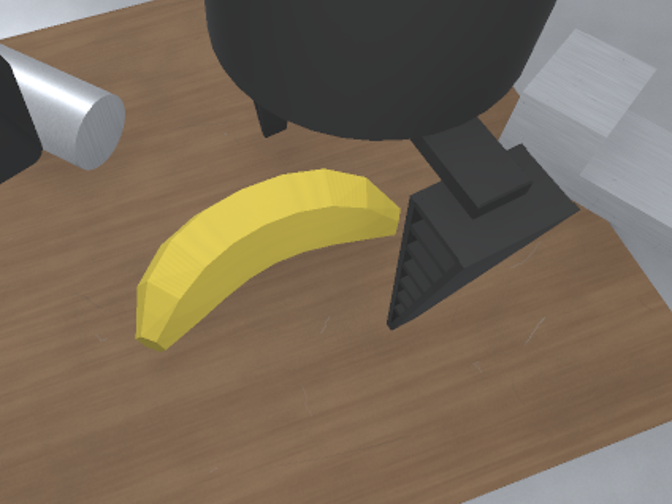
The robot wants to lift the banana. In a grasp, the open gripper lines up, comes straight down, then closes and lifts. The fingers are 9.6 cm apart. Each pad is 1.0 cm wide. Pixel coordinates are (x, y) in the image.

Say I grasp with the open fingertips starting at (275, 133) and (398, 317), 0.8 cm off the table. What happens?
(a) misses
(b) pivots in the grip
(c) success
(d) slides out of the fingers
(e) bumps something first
c
